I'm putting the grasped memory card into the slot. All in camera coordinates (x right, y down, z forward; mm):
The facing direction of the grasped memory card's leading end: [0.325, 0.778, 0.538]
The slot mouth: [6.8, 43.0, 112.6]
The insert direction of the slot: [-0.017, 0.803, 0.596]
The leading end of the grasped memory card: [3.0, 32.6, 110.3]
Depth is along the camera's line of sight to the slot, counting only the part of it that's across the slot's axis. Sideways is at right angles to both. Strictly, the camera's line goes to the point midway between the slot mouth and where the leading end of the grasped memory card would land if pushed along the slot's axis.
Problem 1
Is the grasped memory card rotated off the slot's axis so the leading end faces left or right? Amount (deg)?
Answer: right, 20 degrees
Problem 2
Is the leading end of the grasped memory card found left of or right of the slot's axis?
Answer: left
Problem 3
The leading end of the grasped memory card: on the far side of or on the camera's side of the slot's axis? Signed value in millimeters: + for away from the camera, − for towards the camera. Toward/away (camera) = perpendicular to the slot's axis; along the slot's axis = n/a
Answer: 4
